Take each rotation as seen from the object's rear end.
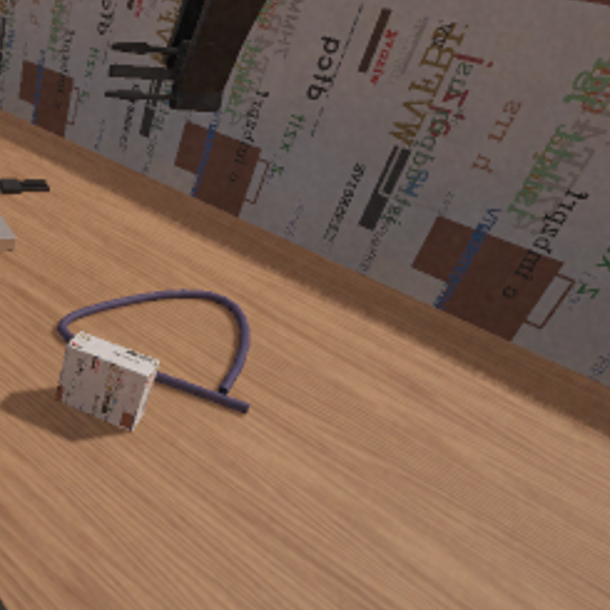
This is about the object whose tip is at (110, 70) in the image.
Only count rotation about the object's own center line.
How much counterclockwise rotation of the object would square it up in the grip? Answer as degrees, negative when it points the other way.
29
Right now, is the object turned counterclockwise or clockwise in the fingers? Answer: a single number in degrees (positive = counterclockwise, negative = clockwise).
-29
